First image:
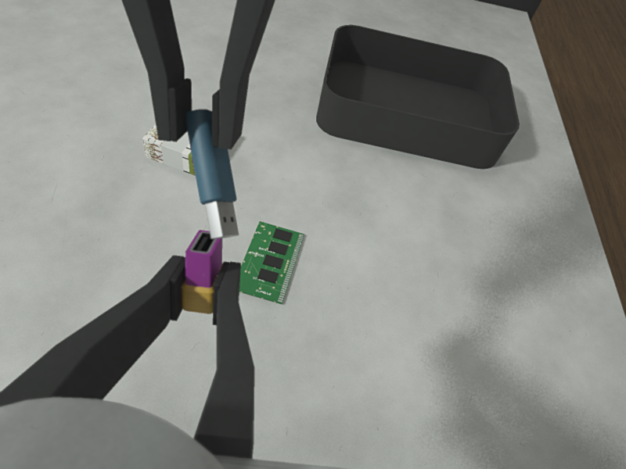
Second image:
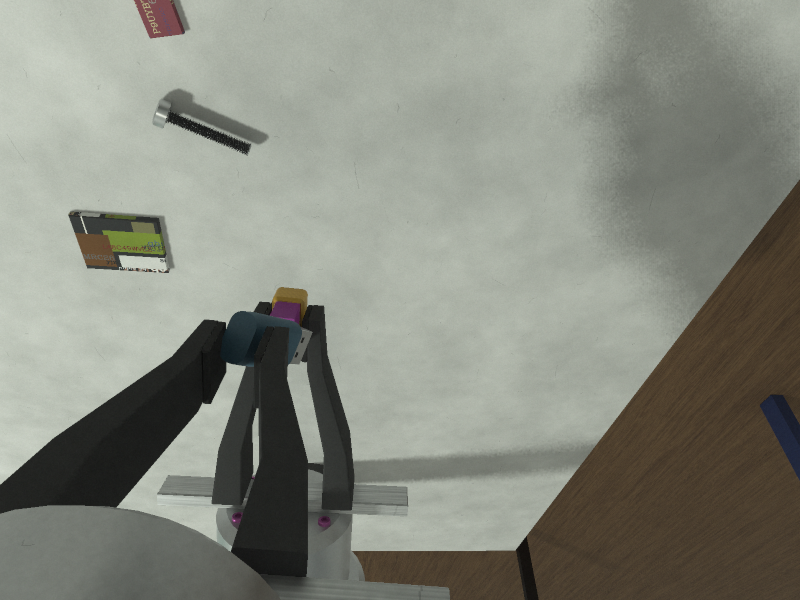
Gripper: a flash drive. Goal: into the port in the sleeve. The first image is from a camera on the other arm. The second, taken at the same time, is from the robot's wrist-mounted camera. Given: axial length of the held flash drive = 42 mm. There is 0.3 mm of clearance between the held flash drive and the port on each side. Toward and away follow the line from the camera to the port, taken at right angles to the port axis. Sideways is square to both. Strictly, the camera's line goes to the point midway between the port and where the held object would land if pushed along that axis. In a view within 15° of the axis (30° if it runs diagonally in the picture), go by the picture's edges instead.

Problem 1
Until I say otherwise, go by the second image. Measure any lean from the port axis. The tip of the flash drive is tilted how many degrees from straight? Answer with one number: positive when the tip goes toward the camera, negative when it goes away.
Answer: -25°
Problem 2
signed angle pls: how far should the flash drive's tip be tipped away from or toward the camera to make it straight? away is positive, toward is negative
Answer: -25°
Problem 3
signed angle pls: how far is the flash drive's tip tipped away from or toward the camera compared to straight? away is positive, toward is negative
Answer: +25°
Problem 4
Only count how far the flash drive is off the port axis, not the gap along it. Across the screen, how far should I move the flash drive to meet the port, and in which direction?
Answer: 7.1 mm to the left
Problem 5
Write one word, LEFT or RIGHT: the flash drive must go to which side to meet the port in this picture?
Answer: LEFT
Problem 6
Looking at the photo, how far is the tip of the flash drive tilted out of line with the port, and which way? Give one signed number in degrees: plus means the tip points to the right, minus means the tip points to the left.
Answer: 24°
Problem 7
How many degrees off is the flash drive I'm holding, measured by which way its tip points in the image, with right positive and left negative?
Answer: 24°
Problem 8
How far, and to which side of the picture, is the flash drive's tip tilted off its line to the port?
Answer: 24° to the right
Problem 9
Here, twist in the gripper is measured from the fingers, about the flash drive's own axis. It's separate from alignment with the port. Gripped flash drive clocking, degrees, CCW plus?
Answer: -17°
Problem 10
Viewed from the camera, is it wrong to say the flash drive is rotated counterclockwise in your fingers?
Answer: Yes
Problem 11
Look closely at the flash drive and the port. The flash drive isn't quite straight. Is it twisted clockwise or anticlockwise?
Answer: clockwise
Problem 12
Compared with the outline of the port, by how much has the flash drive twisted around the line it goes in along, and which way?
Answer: Clockwise, 12°.
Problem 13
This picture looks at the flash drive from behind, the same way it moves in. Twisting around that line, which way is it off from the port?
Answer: Clockwise.
